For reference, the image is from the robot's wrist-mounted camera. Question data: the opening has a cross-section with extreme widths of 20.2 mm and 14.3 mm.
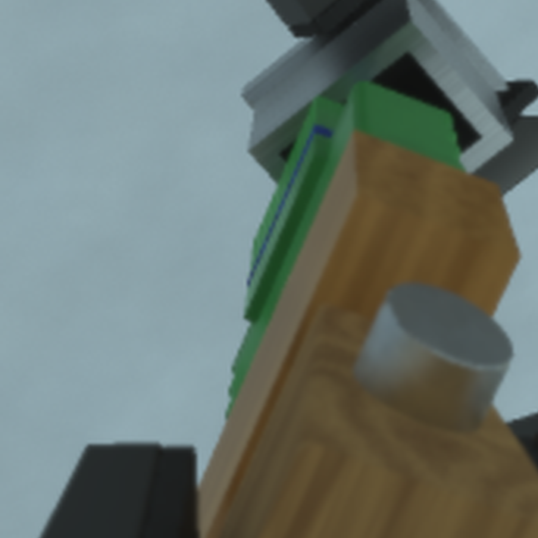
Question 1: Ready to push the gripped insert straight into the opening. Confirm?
Not yet. Twist the gripped insert 28° clockwise, as seen from its tail end. Move the gripped insert 5 mm right and 5 mm toward the camera. Then slide it straight in.
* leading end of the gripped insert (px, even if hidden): (339, 185)
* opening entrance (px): (380, 145)
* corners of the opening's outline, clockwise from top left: (278, 153), (408, 50), (483, 137), (354, 238)
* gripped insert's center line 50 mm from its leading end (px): (342, 440)
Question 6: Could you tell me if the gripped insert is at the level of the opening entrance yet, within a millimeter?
yes
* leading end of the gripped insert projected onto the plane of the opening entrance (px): (339, 183)
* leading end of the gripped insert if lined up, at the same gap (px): (381, 147)
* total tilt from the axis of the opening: 0°
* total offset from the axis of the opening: 7 mm
